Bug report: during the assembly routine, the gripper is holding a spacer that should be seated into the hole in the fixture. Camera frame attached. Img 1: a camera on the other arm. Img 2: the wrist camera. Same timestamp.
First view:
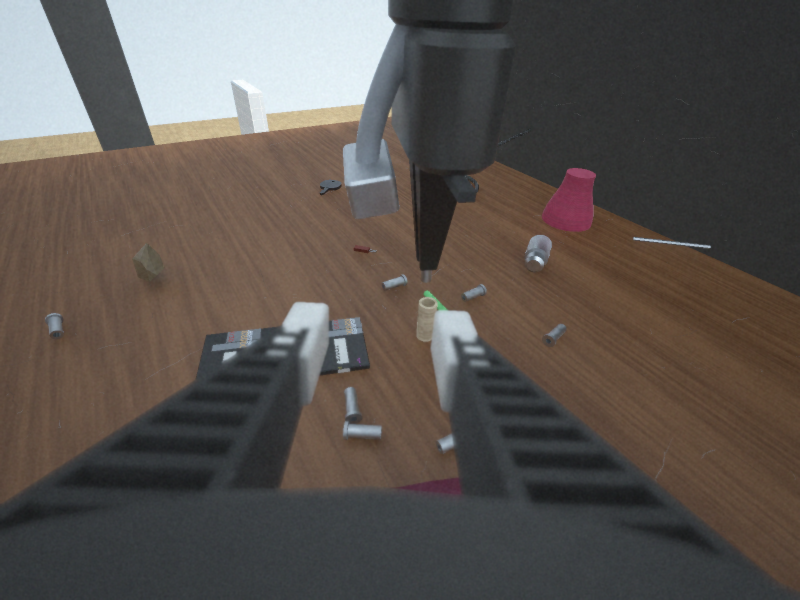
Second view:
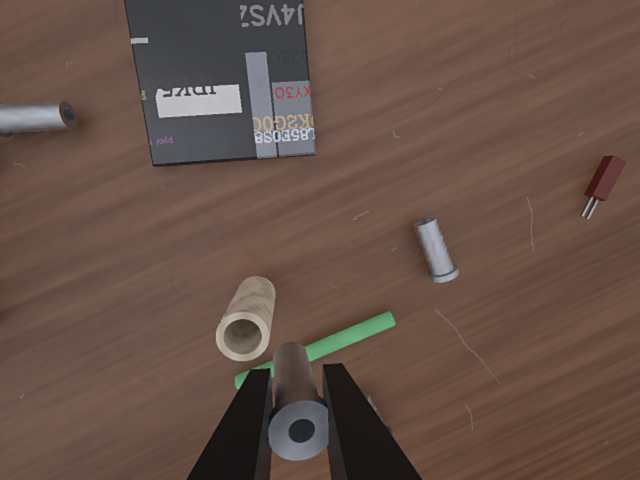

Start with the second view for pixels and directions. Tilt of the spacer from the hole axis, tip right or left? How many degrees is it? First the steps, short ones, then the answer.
Tip at [290, 357]
20 mm back along its center line: [300, 424]
If it were straight, that would be at [290, 426]
The difference has a component of 10.3 px right
At about 6.25 px/mm, that's 10.3 / 6.25 = 1.6 mm
Its rear end leans asin(1.6 / 20) = 5° that way, so its tip points left
=> left, 5 deg
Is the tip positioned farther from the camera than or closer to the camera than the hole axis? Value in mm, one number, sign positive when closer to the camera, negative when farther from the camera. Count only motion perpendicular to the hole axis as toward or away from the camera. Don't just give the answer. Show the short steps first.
The second view: tip at [290, 357], hole at [242, 336]
The first view: tip at [425, 280], hole at [428, 302]
Let g be the gap along the axis, d the offset away from the second view's camera, and s the offset to the right in the second view
s ≈ 11.9 mm
In the second view it looks 1.7 mm out along the axis: 0.47 g + 0.87 d - 0.13 s = 1.7
In the first view it looks 16.3 mm out along the axis: 0.79 g + 0.04 d + 0.62 s = 16.3
Solving: g = 11.4 mm, d = -2.4 mm
=> 2.4
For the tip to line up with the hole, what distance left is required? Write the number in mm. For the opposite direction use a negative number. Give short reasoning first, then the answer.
Tip at [290, 357], hole at [242, 336]
Gap along the axis ≈ 11.5 mm
Pushed straight in, it lands at [290, 333]
Its miss has a component of 46.5 px right
Scale that way ≈ 3.9 px/mm
Offset = 46.5 / 3.9 = 11.9 mm
=> 11.9
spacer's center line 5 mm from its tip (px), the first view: [426, 274]
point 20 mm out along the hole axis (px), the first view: [430, 280]
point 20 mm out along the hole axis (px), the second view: [226, 386]
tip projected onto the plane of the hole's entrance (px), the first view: [424, 292]
